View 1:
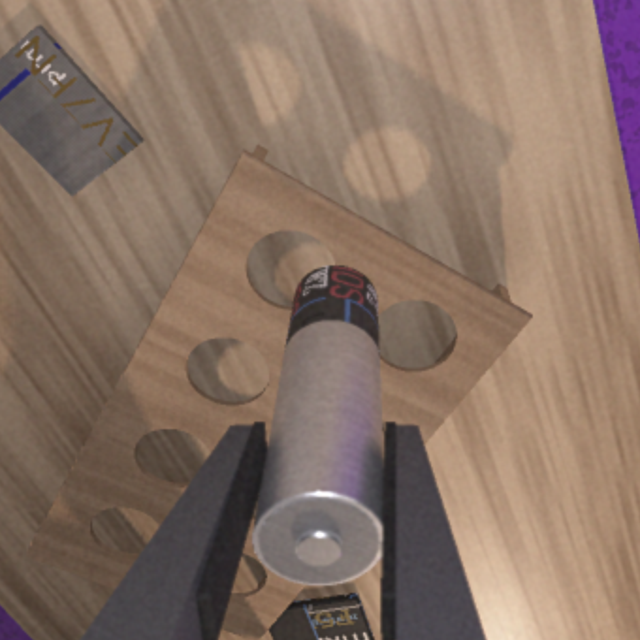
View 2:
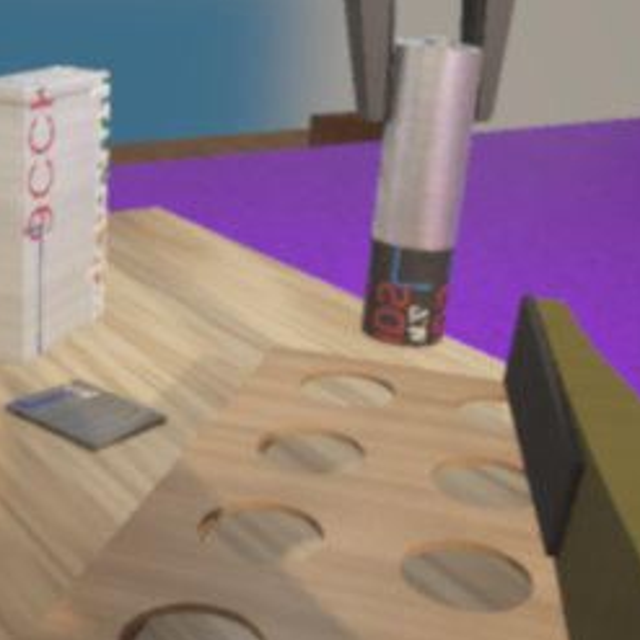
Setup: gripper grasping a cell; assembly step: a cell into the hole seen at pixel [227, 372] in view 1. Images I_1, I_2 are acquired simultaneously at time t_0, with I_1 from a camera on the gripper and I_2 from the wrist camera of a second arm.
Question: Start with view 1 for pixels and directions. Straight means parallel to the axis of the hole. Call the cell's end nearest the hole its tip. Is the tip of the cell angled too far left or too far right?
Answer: Too far left

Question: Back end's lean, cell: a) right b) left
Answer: a

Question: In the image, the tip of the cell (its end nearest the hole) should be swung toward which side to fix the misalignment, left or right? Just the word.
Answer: right

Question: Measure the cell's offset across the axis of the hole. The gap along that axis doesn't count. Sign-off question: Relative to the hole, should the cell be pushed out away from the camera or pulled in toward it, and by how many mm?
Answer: Out away from the camera, 35.8 mm

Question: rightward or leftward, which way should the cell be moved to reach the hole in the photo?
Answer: leftward

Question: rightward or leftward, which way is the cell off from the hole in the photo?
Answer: rightward

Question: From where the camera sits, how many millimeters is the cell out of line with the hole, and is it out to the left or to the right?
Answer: 20.0 mm, to the right
